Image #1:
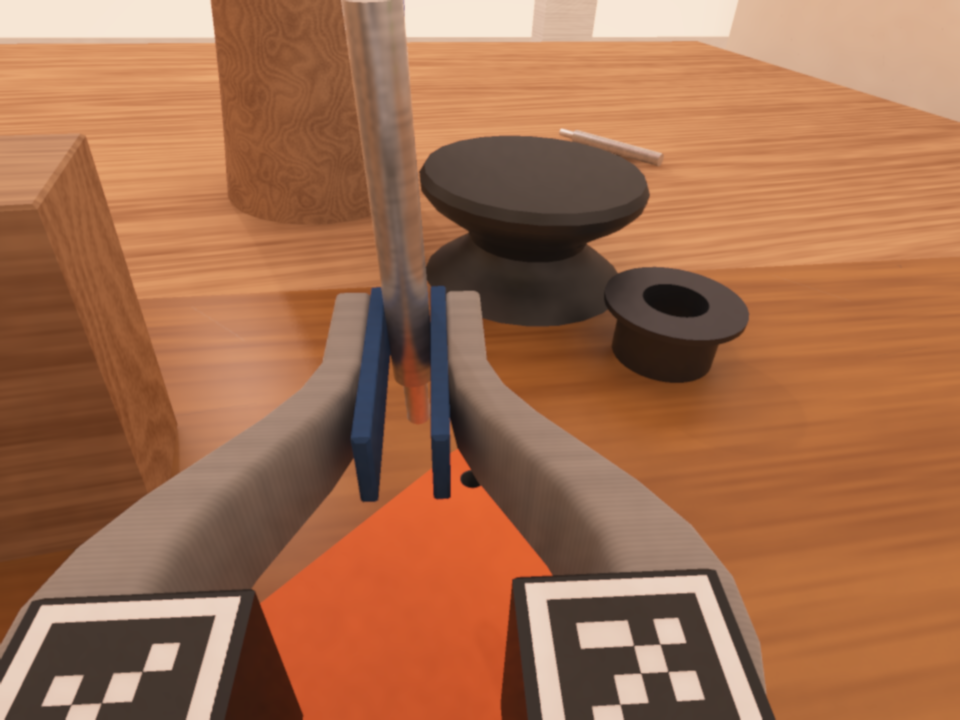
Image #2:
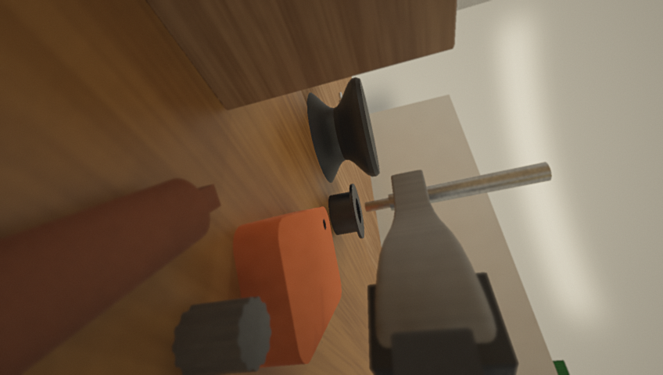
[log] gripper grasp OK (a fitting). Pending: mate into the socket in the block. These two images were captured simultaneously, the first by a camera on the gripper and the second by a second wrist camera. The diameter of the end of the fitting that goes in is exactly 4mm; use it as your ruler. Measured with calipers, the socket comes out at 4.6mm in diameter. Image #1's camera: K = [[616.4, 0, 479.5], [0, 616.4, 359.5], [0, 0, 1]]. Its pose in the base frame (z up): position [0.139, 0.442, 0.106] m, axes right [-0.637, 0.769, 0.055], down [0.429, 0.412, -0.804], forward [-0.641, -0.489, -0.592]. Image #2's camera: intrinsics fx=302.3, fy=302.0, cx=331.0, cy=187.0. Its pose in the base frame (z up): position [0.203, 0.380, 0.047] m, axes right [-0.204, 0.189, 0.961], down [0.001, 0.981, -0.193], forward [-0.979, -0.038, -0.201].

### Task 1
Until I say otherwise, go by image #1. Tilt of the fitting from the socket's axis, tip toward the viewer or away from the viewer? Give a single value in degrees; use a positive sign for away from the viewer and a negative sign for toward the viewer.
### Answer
3.1

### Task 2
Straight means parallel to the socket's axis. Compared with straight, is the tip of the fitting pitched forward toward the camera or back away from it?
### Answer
The tip is pitched back away from the camera.

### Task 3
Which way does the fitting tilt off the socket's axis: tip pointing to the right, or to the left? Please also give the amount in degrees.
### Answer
Right, 4.1°

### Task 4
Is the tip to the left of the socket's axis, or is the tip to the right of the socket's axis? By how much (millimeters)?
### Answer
Left, 10.3 mm

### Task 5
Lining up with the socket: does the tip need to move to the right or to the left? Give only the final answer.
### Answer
Right

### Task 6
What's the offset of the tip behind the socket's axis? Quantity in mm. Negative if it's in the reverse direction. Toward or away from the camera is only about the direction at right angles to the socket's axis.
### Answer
-4.8

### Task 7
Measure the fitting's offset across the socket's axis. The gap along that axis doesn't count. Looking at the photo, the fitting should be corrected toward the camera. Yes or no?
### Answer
No

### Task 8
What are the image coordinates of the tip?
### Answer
[418, 416]

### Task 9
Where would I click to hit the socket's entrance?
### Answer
[472, 478]

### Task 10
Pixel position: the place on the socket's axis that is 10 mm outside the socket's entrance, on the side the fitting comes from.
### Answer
[474, 442]

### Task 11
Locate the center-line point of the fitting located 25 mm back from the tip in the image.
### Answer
[405, 296]

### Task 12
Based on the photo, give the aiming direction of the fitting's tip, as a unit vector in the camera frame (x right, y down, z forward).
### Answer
[0.02, 0.77, 0.64]

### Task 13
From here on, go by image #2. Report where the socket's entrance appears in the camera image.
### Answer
[324, 224]

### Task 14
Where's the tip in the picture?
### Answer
[365, 207]

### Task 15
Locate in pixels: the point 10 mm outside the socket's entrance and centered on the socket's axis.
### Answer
[346, 220]

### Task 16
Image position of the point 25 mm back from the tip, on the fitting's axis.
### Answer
[430, 194]

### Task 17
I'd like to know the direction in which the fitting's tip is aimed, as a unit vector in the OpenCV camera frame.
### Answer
[-0.94, 0.21, 0.28]

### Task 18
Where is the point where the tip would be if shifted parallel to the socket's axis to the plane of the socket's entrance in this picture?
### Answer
[316, 216]

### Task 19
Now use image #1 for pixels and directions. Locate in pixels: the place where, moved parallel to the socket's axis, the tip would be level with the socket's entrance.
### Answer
[419, 496]
